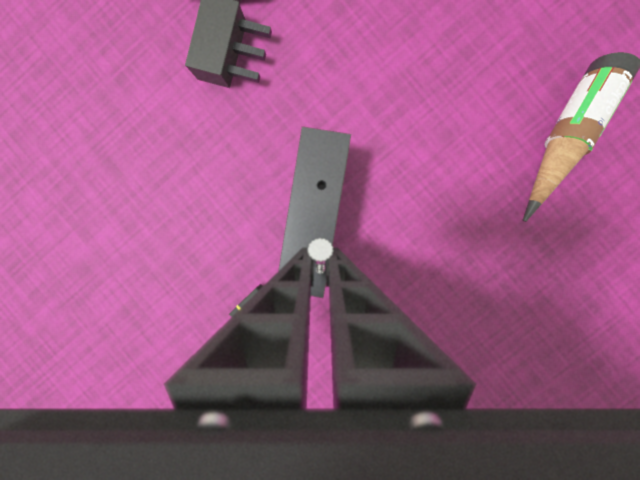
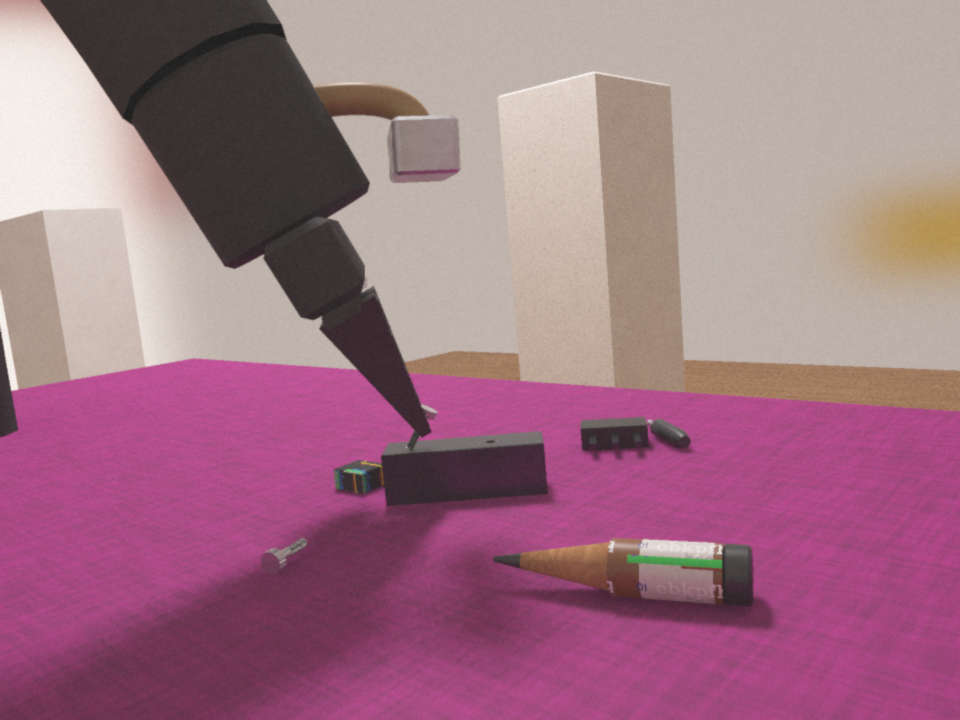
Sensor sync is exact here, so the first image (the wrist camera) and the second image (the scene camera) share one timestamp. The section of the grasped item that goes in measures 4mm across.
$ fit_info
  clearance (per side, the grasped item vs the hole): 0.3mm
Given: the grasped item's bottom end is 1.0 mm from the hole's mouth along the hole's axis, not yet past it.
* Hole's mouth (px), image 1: (321, 185)
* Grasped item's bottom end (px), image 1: (320, 269)
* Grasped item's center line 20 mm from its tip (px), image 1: (320, 251)
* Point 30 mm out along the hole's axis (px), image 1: (318, 170)
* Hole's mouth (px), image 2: (490, 441)
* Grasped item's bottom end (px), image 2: (409, 449)
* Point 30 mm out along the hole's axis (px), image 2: (485, 380)
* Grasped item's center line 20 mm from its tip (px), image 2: (426, 411)
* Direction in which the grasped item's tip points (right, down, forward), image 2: [-0.42, 0.90, 0.10]
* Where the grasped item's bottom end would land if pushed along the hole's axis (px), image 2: (409, 451)
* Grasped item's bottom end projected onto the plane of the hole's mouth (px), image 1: (320, 269)
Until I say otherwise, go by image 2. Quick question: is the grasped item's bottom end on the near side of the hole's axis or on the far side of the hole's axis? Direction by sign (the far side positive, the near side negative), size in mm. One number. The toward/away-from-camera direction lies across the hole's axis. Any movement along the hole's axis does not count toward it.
-2.5
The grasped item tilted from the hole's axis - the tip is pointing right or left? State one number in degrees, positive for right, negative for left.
-29.7
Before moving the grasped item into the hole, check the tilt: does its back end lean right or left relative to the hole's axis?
Right
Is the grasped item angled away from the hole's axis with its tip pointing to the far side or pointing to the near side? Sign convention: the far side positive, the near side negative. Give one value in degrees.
-0.4
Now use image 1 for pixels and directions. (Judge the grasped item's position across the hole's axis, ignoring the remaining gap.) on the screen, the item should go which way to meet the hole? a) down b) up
b
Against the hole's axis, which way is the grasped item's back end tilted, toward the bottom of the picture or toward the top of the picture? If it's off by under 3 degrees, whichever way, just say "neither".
Up
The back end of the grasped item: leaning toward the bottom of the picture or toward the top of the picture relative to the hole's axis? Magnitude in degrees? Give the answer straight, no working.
Up, 29.6 degrees
